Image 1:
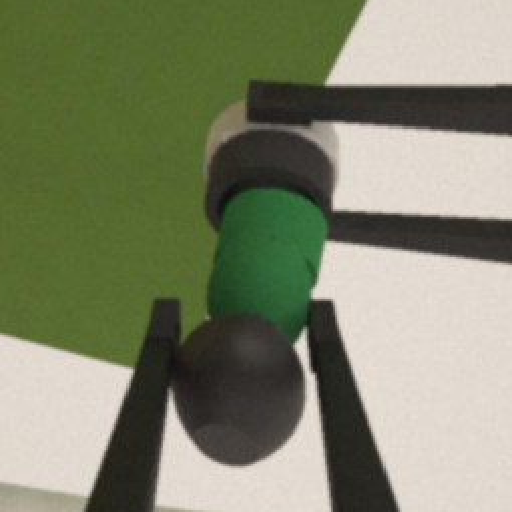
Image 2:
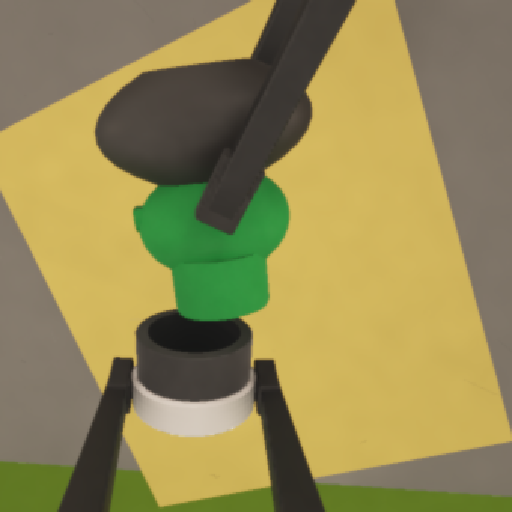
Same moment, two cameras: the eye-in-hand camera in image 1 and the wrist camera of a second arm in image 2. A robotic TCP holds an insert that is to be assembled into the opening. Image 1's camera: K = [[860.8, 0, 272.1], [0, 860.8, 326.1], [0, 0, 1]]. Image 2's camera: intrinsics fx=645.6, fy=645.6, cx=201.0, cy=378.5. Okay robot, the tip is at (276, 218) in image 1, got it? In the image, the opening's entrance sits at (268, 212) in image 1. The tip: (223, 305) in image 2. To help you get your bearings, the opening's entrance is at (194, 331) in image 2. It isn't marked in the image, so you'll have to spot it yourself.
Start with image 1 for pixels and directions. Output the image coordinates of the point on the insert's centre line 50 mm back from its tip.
(235, 408)
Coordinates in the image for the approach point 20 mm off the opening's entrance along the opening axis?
(262, 273)
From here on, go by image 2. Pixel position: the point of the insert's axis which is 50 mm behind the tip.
(200, 105)
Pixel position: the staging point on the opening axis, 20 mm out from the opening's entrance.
(194, 262)
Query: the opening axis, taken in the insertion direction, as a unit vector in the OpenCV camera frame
[-0.02, 0.86, 0.50]
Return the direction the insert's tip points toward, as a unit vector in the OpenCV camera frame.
[0.12, 0.91, 0.40]
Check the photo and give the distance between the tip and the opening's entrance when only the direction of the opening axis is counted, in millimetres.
9 mm
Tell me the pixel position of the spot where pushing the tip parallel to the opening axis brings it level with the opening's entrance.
(222, 335)
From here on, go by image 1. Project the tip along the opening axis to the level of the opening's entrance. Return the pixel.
(279, 192)
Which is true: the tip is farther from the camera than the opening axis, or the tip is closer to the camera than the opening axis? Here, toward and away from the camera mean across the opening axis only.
closer
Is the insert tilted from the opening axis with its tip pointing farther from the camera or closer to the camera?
closer
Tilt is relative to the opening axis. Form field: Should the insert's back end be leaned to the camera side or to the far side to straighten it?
The back end should be leaned 8° to the camera side.
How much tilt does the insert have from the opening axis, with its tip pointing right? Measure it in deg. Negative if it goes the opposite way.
6
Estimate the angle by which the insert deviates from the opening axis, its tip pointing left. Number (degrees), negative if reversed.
-6
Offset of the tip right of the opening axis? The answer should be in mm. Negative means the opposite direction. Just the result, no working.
2
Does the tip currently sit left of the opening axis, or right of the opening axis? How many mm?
right, 2 mm
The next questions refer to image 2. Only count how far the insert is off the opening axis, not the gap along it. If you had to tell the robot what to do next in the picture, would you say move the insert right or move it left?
I'd say move it left.
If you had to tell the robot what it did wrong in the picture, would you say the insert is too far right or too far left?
I'd say it's too far right.
